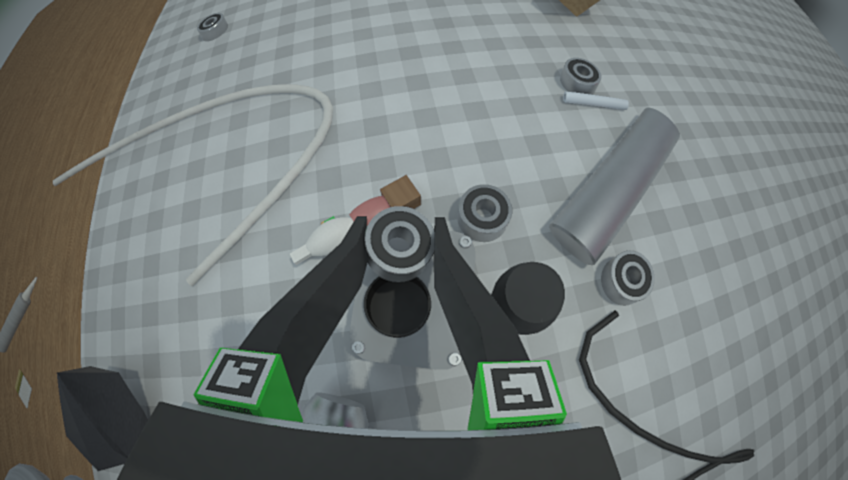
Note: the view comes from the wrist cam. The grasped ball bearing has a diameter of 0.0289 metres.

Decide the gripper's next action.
Tilt the grasped ball bearing's upper end 10 degrees left, pivoting on its bottom. Shift the grasped ball bearing 1.4 mm left and 20.6 mm down in the image. Then push it straight in.
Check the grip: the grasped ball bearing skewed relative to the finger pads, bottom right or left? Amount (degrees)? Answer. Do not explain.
9 degrees left
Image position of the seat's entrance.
(397, 303)
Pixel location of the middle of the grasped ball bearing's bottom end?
(397, 249)
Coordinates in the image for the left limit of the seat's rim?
(365, 302)
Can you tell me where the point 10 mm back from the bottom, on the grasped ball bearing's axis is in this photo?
(400, 241)
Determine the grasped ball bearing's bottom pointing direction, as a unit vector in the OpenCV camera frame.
[-0.17, 0.34, 0.93]
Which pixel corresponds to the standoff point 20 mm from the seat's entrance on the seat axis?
(392, 294)
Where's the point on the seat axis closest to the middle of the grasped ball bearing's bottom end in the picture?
(393, 296)
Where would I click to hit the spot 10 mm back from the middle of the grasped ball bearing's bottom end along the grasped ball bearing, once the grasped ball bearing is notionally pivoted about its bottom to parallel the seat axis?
(395, 241)
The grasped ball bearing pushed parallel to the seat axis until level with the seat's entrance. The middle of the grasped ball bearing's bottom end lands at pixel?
(400, 260)
